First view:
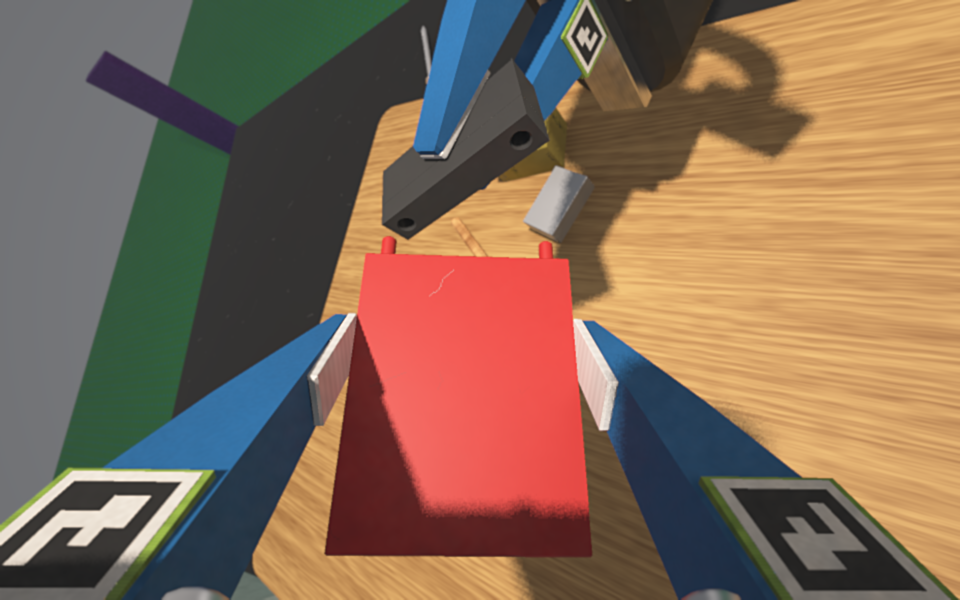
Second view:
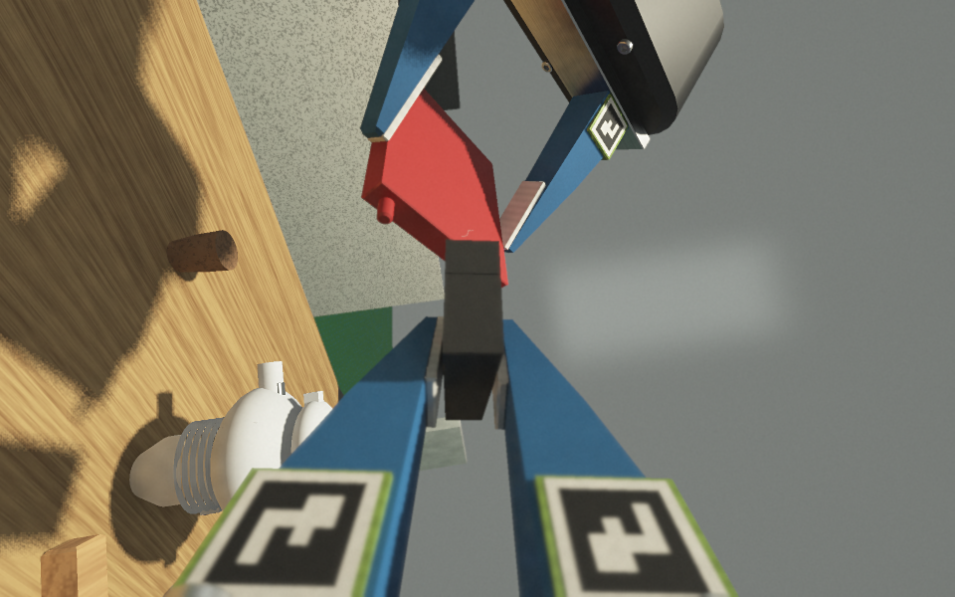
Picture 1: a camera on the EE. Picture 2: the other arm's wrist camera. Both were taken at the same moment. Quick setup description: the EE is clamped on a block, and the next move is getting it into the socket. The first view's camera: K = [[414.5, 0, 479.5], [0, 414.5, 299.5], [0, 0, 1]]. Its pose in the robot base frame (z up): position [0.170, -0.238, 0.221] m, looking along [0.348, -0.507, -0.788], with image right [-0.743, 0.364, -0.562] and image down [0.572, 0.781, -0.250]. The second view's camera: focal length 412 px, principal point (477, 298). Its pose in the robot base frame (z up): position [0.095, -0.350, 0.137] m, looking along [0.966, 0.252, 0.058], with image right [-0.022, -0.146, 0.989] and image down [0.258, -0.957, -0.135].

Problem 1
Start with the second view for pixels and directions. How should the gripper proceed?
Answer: Tilt the block's back end 10° closer to the camera, pivoting on its tip. Twist it 42° counterclockwise, as seen from its back end. Shift the block 6.4 mm right and 3.7 mm closer to the camera. Then push it straight in.

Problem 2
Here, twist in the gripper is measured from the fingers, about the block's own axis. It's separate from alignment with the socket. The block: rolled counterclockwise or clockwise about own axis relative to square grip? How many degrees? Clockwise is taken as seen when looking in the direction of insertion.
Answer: 0°
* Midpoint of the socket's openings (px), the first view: (458, 186)
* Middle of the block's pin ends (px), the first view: (468, 241)
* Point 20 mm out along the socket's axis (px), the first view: (464, 241)
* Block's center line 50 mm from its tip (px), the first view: (463, 427)
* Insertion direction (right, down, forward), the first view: [-0.10, -0.85, 0.52]
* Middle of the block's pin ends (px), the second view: (443, 264)
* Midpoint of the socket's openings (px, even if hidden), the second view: (467, 302)
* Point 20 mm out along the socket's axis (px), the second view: (467, 239)
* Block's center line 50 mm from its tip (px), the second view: (443, 161)
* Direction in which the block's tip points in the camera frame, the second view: [0.05, 0.78, -0.62]
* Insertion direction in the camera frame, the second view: [0.01, 0.88, -0.47]
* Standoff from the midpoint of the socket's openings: 13.9 mm
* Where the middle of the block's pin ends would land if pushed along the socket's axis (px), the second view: (442, 309)
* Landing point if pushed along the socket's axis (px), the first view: (463, 204)
